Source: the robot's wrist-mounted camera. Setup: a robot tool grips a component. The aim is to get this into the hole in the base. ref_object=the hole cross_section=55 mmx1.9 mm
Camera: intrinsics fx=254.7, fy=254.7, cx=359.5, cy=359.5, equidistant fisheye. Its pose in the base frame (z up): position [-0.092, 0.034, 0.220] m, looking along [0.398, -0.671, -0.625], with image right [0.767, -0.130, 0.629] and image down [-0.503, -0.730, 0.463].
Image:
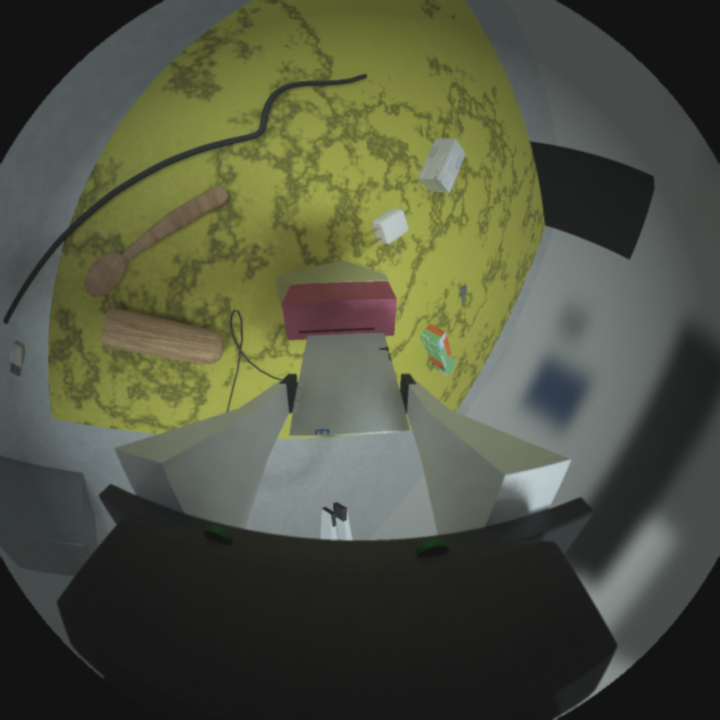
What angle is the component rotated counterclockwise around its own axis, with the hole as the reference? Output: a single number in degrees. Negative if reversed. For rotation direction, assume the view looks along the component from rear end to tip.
0
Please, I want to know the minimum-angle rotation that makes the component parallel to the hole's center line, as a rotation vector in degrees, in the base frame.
[1, 0, 0]
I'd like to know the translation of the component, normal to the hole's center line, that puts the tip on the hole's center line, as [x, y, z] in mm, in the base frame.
[-5.6, 0.5, -3.9]
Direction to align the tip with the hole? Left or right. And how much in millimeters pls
Left, 6.8 mm
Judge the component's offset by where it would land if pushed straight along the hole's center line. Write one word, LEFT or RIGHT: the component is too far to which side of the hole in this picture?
RIGHT
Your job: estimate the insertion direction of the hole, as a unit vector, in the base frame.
[0.57, -0.09, -0.82]
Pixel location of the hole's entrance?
(336, 330)
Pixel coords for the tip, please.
(345, 334)
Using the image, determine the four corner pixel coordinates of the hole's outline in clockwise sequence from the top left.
(299, 331), (373, 327), (373, 330), (299, 333)
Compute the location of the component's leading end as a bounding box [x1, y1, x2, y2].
[309, 332, 382, 336]
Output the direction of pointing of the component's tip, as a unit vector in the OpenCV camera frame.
[-0.06, -0.59, 0.81]
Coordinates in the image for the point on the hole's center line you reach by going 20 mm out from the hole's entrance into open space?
(335, 345)
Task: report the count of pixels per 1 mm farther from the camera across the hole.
1.2
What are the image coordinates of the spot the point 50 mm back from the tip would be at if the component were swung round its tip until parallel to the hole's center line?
(347, 382)
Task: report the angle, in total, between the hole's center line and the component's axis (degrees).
1 degree
